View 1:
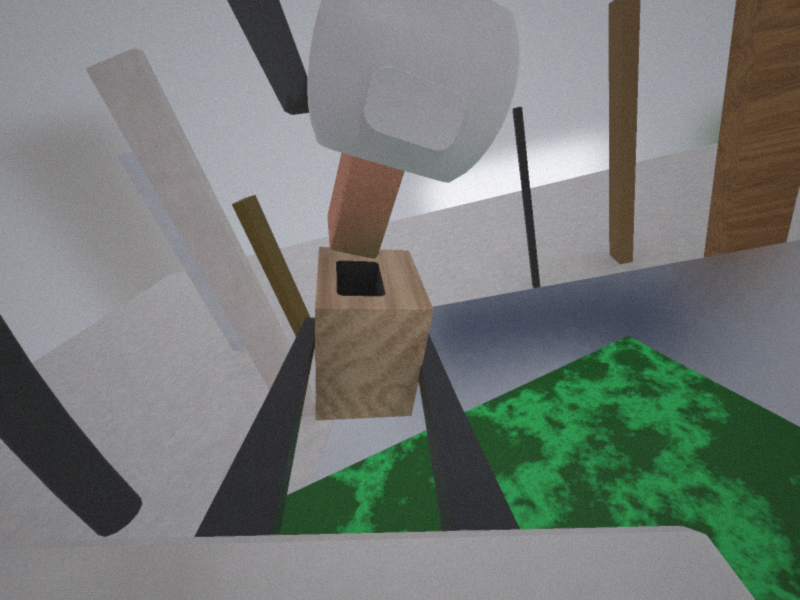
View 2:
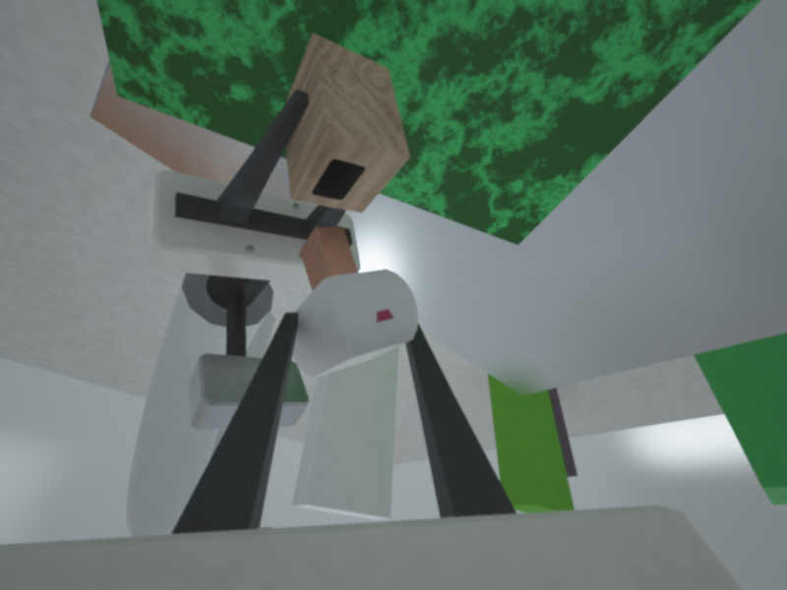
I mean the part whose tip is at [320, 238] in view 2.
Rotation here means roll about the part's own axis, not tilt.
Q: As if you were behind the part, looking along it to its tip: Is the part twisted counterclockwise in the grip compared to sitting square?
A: No
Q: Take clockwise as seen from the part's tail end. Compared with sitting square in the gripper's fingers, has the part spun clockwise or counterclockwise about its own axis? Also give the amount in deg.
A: 23.0° clockwise
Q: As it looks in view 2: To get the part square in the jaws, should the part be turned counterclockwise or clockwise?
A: Counterclockwise
